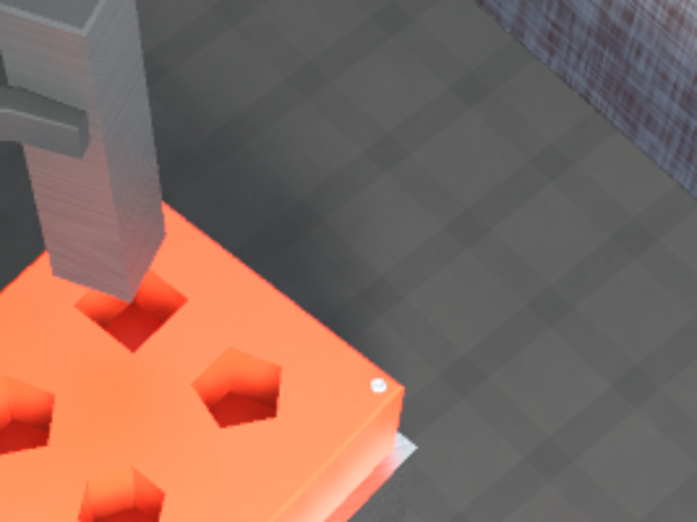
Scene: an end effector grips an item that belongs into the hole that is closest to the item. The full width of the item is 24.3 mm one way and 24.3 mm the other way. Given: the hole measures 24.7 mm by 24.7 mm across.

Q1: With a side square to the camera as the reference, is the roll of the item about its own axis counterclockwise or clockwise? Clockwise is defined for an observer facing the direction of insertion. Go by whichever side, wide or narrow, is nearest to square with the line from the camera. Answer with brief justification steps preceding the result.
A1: Across its tip, its midline runs from (74, 245) to (146, 269)
Square to the camera, that would run from (71, 264) to (149, 250)
So it's rolled about 33° clockwise
Answer: Clockwise
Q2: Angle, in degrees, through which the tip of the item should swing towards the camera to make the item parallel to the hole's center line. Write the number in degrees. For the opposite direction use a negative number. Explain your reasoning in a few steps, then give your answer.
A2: If it were straight, the item would be seen about 31° from end-on
It's seen about 35° from end-on
Its upper end leans 35 - 31 = 4° farther from the camera, so its tip points closer to the camera
Answer: -4
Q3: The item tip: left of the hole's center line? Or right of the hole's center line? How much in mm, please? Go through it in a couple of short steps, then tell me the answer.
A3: Tip at (110, 257), hole at (131, 302)
Gap along the axis ≈ 38.6 mm
Pushed straight in, it lands at (117, 325)
Its miss has a component of 16.2 px left
Scale that way ≈ 3.34 px/mm
Offset = 16.2 / 3.34 = 4.9 mm
Answer: Left, 4.9 mm
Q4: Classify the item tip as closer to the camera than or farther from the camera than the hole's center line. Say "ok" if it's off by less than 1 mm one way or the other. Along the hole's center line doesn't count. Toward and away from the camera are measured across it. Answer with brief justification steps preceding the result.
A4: Tip at (110, 257), hole at (131, 302)
Gap along the axis ≈ 38.6 mm
Pushed straight in, it lands at (117, 325)
Its miss has a component of 21.6 px closer to the camera
Scale that way ≈ 2.92 px/mm
Offset = 21.6 / 2.92 = 7.4 mm
Answer: Closer
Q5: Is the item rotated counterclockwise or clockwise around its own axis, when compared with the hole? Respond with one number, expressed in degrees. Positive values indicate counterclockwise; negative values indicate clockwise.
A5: 18
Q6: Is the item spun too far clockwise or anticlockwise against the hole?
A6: anticlockwise
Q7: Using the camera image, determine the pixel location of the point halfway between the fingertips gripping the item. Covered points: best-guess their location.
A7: (109, 88)
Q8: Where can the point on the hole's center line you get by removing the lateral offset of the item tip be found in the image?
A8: (125, 233)
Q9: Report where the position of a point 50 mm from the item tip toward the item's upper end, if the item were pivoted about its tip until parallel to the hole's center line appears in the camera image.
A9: (100, 156)
